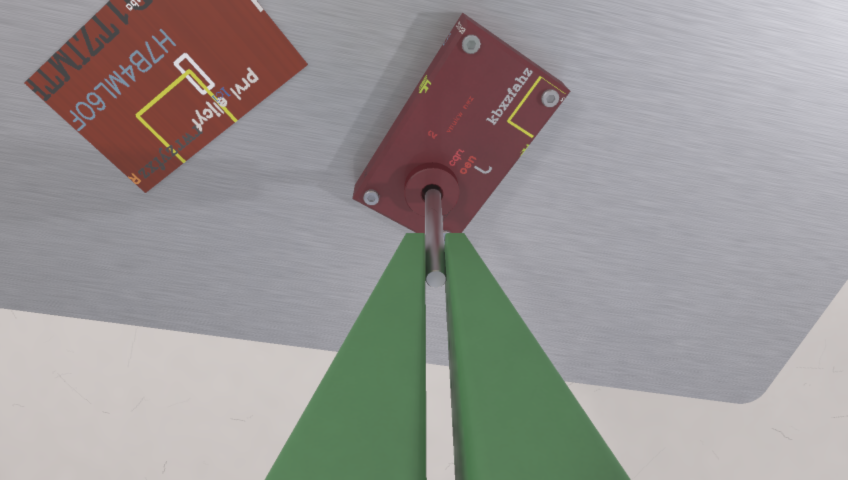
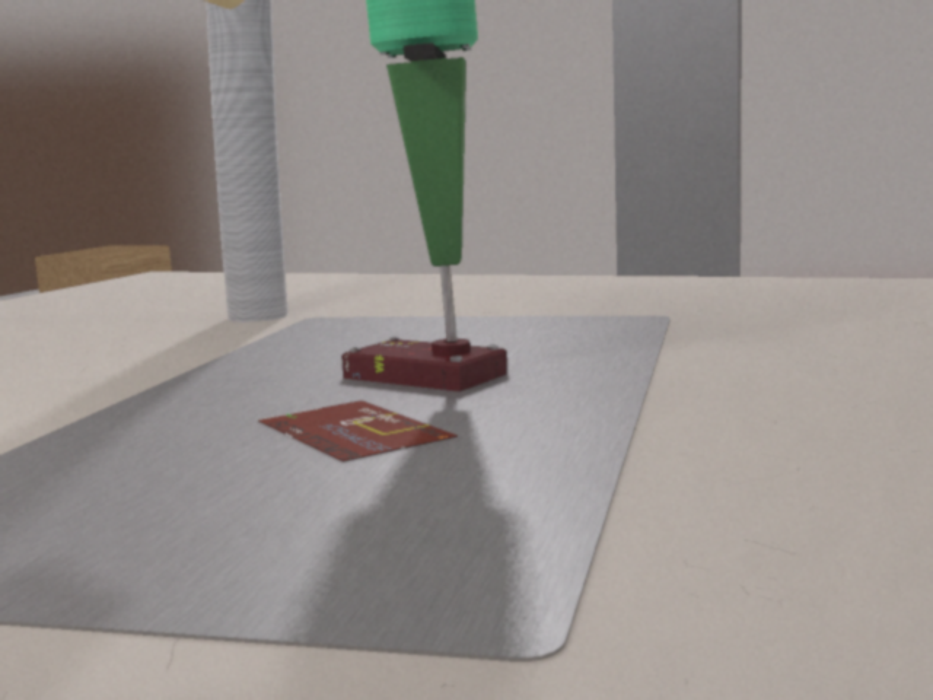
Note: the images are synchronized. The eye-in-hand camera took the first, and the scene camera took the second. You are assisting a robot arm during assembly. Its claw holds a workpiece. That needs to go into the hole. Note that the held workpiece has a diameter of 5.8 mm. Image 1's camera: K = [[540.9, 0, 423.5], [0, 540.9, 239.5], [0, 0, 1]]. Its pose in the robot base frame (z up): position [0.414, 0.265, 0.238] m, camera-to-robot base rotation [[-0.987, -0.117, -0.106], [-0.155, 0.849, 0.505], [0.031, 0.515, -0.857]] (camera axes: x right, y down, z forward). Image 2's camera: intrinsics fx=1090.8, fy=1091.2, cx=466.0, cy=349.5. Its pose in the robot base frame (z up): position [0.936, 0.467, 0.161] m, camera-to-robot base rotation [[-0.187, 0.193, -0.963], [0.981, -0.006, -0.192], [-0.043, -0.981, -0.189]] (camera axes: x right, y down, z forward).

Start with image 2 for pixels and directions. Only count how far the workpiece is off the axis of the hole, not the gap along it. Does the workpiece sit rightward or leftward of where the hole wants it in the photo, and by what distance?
Rightward, 0.6 mm
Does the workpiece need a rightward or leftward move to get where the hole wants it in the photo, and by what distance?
Leftward, 0.6 mm
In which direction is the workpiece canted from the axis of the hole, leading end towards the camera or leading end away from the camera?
Away
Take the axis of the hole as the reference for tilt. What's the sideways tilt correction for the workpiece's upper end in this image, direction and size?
Right, 3°
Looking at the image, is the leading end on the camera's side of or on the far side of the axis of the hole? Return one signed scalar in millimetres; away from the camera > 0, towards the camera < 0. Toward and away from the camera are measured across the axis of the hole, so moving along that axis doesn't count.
+0.3
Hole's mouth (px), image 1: [431, 194]
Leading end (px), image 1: [433, 195]
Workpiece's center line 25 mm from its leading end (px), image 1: [434, 226]
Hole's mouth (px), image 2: [450, 341]
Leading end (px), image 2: [452, 340]
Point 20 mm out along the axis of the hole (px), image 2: [449, 303]
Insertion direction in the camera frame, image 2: [0.04, 0.98, 0.19]
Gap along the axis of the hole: 0.3 mm
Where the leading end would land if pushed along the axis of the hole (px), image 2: [452, 341]
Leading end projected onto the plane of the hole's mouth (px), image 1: [432, 195]
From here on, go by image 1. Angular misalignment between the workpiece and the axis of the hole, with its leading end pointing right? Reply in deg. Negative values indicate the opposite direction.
+1
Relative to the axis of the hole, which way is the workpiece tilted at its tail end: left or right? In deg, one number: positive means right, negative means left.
-1
